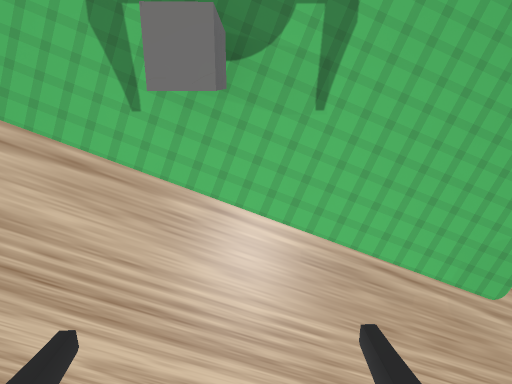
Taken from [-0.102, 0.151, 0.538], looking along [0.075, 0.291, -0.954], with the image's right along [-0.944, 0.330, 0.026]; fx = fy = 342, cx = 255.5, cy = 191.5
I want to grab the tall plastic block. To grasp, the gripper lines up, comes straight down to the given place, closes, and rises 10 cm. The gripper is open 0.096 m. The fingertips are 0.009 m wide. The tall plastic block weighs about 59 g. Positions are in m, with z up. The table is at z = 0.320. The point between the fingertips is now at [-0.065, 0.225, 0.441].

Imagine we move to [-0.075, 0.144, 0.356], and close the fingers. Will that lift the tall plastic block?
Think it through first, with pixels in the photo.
Open fingertips: [96, 87] and [287, 87]
Their height above the table: 0.036 m
Way in: clear.
The fingers overlap it by 0.039 m from their tips.
Width at the pads: 0.026 m
Once gripped, the pads press on it head-on.
Weight: about 59 g
Center of mass: [193, 55], 0.015 m horizontally from the middle of where it's gripped
The pads can hold that.
Answer: Yes.

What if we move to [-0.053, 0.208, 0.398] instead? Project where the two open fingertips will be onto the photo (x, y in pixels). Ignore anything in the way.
[78, 249] and [293, 245]

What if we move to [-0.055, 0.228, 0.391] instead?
[110, 275] and [309, 272]

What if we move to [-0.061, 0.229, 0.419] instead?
[97, 309] and [334, 304]
